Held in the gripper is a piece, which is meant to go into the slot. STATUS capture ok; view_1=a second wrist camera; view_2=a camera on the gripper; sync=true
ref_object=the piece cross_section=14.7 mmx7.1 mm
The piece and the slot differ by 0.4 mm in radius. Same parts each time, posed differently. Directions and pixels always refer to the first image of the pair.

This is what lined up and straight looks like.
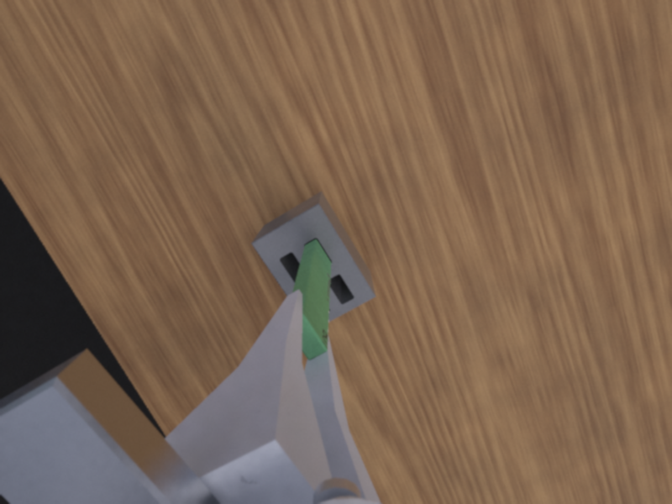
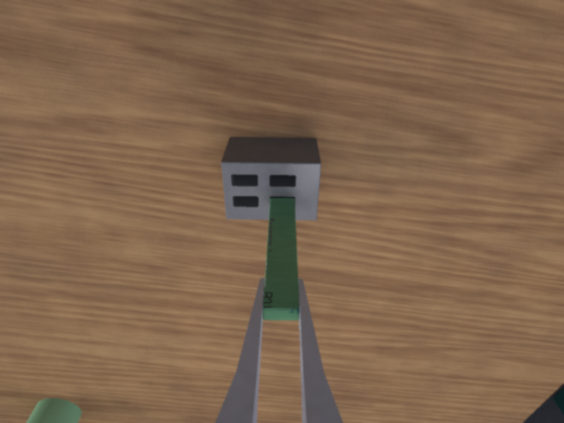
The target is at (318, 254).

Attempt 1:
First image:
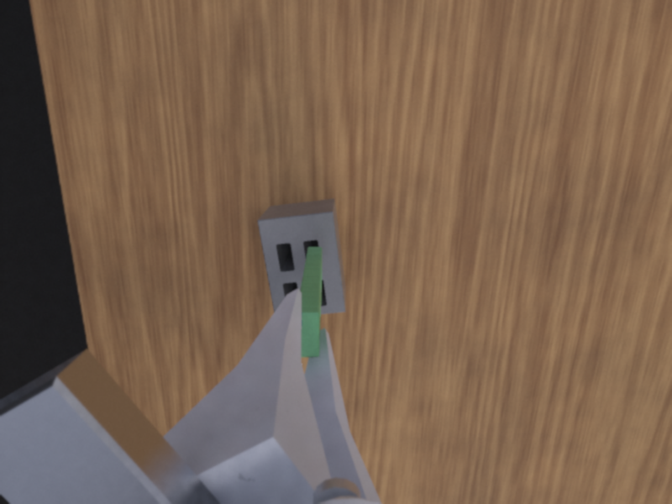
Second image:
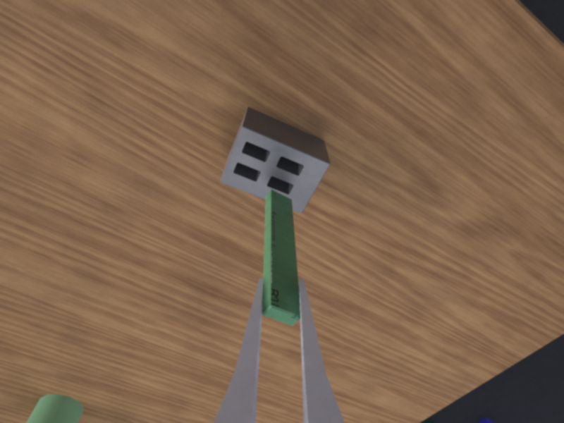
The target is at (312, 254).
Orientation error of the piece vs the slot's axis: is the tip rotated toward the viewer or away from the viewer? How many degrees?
Away, 4 degrees
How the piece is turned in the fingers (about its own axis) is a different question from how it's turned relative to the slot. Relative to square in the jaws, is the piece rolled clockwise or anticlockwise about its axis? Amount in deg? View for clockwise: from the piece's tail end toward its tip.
Clockwise, 31 degrees
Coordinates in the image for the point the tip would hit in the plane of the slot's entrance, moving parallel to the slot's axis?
(316, 253)
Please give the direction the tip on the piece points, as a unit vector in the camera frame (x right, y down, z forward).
[-0.02, -0.24, 0.97]
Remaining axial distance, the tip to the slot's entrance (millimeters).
12.0 mm

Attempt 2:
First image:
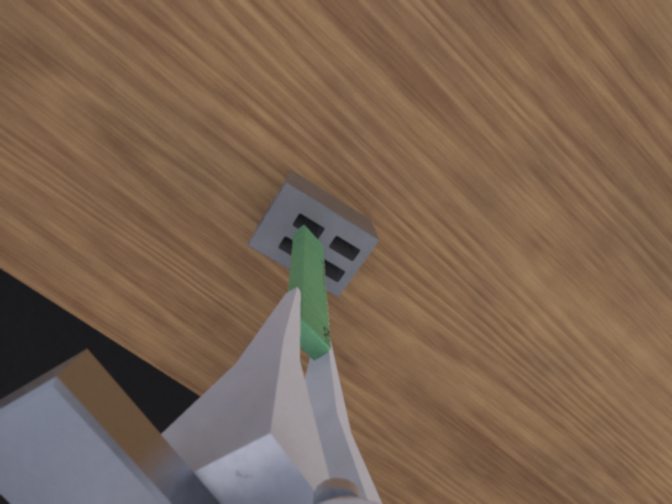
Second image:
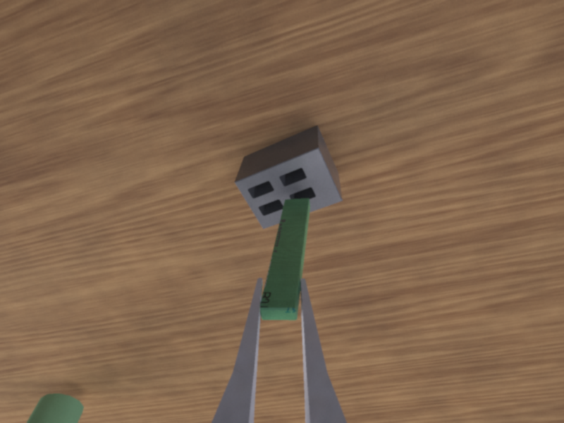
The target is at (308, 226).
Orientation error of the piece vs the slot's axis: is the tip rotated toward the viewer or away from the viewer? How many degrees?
Toward, 3 degrees
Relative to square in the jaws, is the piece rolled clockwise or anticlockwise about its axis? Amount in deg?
Anticlockwise, 8 degrees
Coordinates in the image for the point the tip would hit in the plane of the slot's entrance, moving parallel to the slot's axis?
(309, 232)
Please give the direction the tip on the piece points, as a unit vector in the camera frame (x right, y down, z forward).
[-0.06, -0.39, 0.92]
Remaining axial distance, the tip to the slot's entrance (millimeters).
11.1 mm

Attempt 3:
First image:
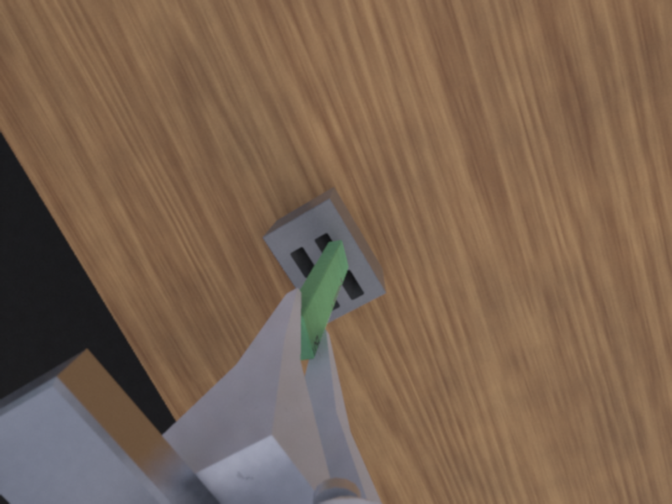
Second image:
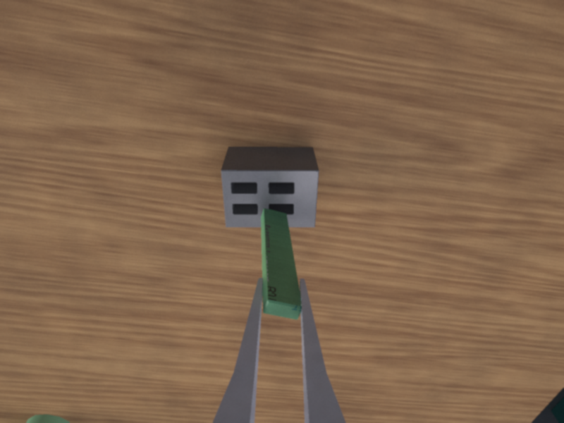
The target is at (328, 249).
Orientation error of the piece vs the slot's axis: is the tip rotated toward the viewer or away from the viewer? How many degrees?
Toward, 1 degree
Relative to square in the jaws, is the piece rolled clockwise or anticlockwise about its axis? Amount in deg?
Clockwise, 17 degrees
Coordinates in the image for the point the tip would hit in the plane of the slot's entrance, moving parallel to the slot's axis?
(338, 253)
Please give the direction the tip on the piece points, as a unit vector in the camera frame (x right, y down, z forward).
[0.15, -0.30, 0.94]
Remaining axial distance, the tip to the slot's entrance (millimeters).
1.9 mm

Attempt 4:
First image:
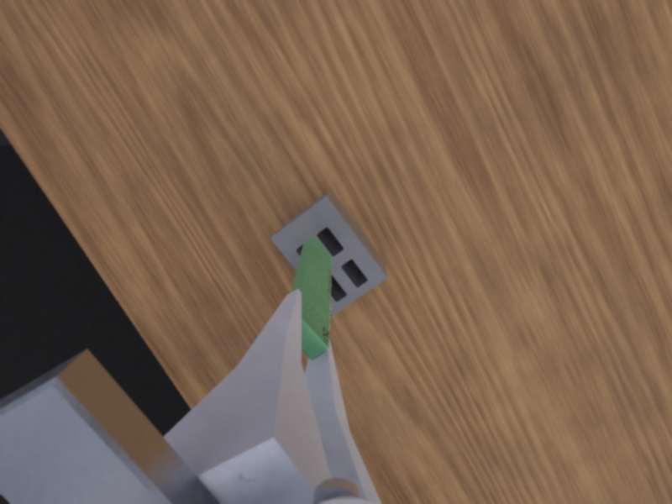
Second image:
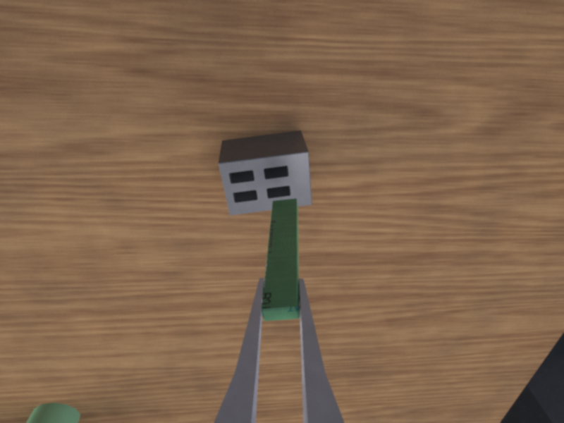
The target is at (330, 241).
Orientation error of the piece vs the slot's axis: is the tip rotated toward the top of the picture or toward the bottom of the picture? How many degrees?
Up, 5 degrees
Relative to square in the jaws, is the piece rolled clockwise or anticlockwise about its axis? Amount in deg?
Anticlockwise, 8 degrees
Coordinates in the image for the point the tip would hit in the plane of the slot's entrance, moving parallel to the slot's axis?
(321, 241)
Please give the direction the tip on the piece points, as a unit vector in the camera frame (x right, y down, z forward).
[0.00, -0.32, 0.95]
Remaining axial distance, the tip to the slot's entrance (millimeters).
21.6 mm
